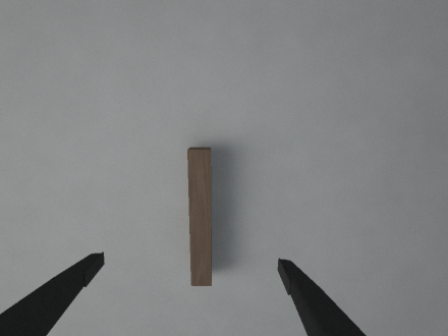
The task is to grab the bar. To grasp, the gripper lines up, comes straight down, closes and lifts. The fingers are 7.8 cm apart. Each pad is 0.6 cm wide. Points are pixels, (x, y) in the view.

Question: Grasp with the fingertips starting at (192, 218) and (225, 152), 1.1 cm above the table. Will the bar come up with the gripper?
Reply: No.
